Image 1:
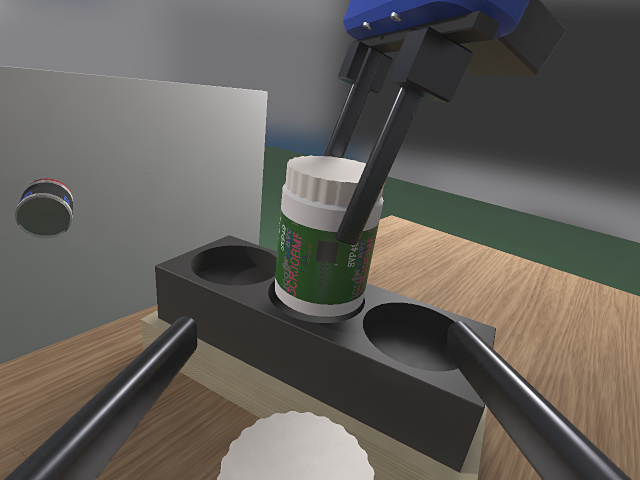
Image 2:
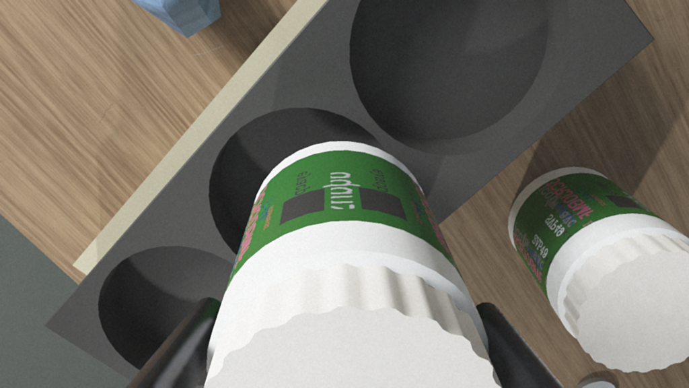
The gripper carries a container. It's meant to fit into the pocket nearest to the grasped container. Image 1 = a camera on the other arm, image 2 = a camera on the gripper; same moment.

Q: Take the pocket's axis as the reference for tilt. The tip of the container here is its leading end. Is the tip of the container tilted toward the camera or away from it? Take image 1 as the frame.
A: away
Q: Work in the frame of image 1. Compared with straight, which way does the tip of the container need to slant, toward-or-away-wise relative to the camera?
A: Toward the camera
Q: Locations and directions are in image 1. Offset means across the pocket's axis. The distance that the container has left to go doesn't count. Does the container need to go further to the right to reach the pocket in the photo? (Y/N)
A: N
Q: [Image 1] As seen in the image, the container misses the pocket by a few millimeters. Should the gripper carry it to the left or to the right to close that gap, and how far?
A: To the left, 1.2 mm
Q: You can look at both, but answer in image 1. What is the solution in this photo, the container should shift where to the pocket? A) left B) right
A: A
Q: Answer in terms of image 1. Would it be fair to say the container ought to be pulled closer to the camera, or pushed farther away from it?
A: pushed
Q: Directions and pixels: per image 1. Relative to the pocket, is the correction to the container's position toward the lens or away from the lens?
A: Away from the lens
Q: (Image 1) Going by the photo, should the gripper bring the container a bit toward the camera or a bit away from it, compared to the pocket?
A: A bit away from the camera, 12.4 mm.
